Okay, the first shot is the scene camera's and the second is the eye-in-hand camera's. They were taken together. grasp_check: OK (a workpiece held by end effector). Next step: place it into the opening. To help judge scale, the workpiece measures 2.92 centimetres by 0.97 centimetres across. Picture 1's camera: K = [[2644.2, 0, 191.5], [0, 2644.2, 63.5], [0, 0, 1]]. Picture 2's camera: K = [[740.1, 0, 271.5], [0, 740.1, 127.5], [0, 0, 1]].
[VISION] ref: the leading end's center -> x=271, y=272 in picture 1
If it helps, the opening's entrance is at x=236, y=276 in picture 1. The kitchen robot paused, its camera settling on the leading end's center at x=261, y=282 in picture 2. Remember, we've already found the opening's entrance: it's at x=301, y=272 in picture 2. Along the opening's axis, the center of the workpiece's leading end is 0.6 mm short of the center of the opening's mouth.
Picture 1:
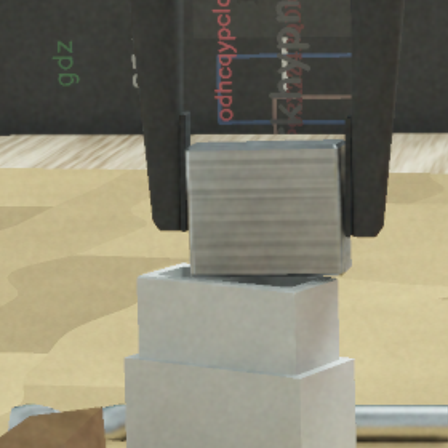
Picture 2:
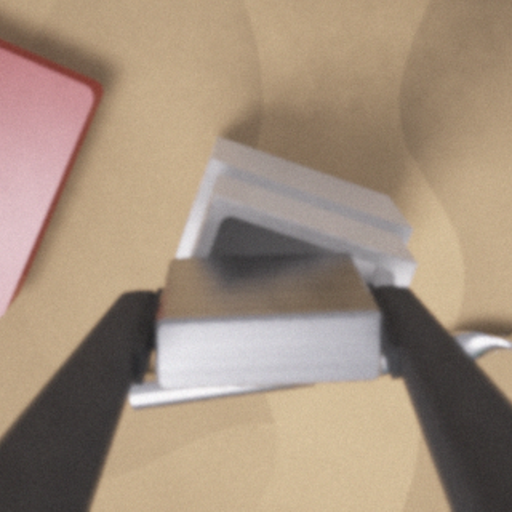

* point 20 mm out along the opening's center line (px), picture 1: x=234, y=169
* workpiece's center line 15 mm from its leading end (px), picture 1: x=267, y=192
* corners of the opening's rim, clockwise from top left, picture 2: x=223, y=213, x=399, y=273, x=376, y=331, x=201, y=272
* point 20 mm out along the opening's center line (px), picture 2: x=311, y=325
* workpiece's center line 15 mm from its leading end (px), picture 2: x=266, y=322
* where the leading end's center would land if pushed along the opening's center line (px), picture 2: x=261, y=281
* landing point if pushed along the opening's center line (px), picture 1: x=271, y=275
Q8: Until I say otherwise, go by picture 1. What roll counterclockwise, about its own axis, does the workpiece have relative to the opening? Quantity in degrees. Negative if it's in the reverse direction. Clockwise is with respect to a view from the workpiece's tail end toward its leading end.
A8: 21
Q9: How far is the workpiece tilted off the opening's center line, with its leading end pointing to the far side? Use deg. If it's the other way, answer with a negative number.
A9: -1
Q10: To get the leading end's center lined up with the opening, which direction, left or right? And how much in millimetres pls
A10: left, 6.5 mm
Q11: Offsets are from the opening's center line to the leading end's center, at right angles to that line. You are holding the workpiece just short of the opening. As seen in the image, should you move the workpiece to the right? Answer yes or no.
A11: No
